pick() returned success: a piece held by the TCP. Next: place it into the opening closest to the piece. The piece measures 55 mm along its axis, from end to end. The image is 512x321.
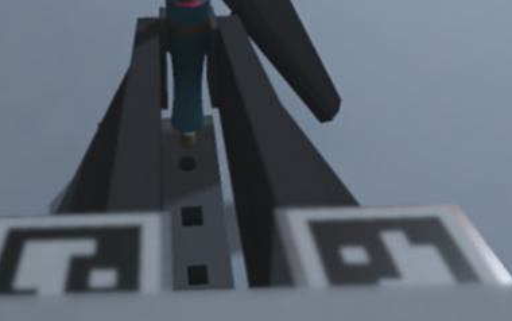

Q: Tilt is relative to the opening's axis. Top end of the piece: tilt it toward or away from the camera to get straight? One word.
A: toward
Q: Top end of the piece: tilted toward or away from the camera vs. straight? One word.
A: away
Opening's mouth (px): (187, 163)
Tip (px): (187, 144)
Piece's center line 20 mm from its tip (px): (187, 77)
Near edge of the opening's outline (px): (187, 171)
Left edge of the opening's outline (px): (178, 163)
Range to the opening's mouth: 16.3 cm
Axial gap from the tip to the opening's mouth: 9.3 mm
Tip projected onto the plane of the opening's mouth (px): (187, 164)
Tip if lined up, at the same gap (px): (187, 143)
